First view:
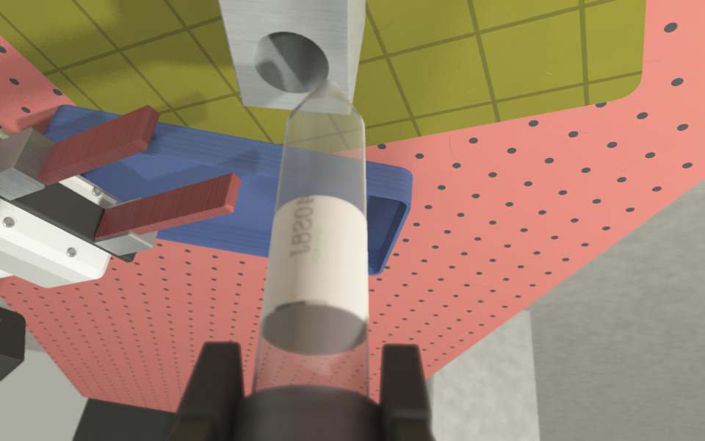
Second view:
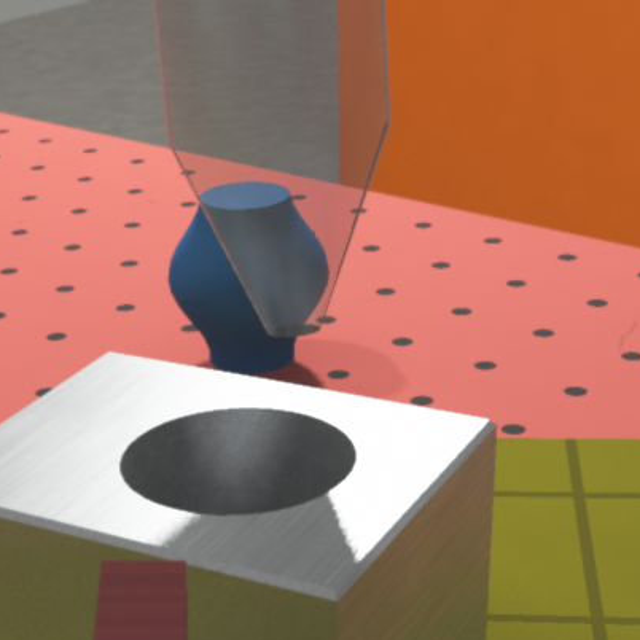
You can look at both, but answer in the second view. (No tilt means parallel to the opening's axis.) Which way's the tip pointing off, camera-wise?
Toward the camera.

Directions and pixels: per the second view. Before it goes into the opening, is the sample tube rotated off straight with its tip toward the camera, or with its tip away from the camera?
It's rotated with its tip toward the camera.

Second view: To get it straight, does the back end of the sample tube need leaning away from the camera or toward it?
Toward the camera

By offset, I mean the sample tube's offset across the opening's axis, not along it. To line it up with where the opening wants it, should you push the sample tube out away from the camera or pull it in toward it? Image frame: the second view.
Pull in

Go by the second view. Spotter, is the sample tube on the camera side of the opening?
No

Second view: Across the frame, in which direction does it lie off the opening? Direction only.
right

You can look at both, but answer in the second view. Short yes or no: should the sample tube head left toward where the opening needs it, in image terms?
Yes

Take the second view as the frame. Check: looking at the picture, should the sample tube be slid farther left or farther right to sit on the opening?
Farther left

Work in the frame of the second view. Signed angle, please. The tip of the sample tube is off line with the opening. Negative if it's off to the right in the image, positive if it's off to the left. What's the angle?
-3°

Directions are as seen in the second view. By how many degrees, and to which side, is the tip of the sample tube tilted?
3° to the right
